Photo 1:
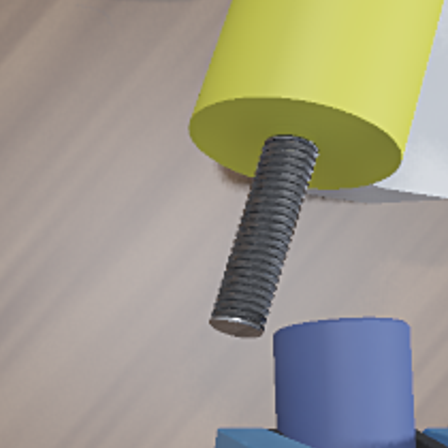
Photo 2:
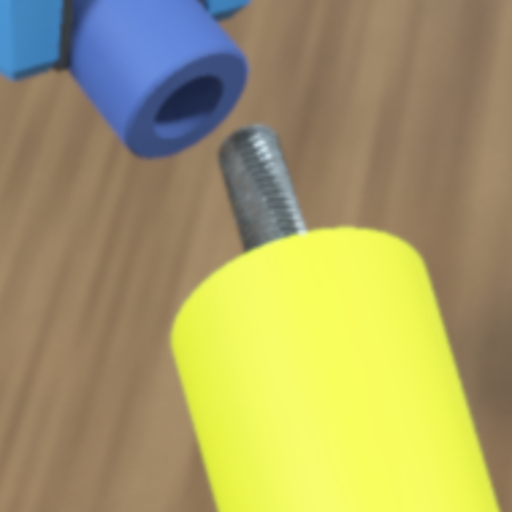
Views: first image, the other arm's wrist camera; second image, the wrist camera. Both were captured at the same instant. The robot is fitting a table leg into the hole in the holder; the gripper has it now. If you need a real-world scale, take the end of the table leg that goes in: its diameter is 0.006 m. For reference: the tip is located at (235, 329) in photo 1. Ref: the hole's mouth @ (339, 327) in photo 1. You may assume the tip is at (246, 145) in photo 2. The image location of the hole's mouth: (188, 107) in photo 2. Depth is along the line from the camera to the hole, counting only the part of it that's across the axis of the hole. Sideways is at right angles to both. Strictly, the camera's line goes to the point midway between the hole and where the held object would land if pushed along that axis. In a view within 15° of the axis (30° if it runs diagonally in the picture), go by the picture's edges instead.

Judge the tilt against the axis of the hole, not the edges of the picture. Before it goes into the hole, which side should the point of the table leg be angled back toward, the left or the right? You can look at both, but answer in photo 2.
It should be angled back toward the left.
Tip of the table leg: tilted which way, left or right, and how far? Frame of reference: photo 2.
15° to the right
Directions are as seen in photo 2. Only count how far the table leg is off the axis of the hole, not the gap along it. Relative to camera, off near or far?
Far
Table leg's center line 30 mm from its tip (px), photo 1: (310, 83)
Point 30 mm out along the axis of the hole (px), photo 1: (328, 52)
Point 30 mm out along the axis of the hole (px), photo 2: (363, 323)
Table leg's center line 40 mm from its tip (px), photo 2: (340, 466)
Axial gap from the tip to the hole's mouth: 1 mm
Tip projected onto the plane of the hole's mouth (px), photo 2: (241, 139)
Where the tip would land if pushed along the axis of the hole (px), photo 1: (235, 338)
